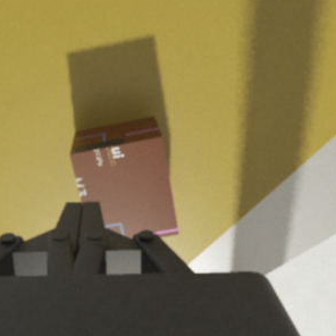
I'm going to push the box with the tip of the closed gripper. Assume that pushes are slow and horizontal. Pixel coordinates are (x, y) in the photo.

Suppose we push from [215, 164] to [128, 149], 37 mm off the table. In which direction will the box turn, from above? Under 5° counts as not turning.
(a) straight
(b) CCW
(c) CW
b
